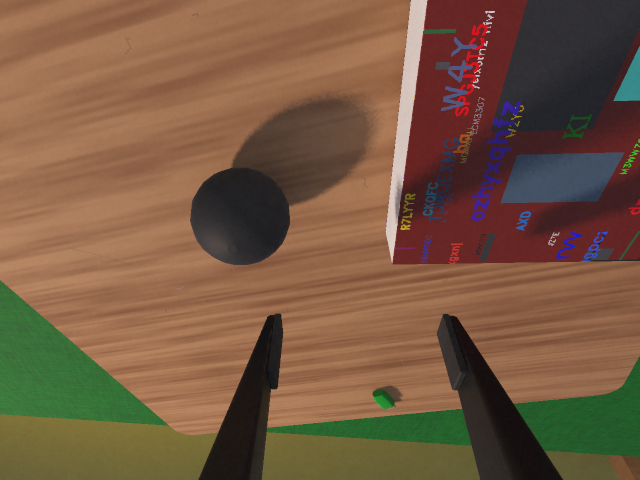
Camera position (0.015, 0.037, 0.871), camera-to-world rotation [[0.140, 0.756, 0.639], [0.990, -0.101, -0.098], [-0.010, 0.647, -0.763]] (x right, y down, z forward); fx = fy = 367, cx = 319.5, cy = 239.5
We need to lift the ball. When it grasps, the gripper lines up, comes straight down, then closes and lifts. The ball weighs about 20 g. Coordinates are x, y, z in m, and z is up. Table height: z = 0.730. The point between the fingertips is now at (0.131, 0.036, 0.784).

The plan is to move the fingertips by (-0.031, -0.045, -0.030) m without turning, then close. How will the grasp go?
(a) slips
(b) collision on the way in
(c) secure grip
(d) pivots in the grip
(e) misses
c

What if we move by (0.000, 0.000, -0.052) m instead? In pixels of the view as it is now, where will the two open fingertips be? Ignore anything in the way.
(291, 236) and (414, 236)

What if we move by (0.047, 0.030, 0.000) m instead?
(368, 380) and (500, 380)

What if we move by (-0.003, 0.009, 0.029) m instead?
(300, 388) and (491, 389)

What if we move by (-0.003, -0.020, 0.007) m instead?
(226, 337) and (388, 338)
